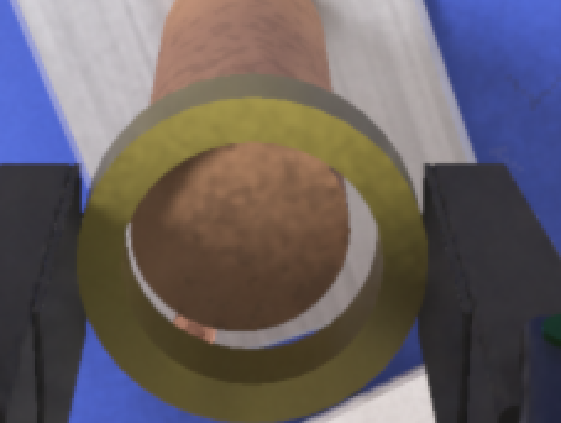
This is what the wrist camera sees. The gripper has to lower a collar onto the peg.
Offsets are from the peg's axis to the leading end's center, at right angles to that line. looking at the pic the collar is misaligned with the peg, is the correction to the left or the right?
to the left

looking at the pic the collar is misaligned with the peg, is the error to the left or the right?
to the right

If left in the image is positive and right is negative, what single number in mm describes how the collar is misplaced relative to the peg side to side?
-1.0 mm
